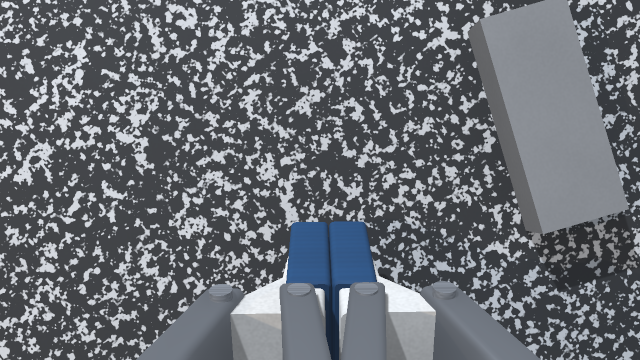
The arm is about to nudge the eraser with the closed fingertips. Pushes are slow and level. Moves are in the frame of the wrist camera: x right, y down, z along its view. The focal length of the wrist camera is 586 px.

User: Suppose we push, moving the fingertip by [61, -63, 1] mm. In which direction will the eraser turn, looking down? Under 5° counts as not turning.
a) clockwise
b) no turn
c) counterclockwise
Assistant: a
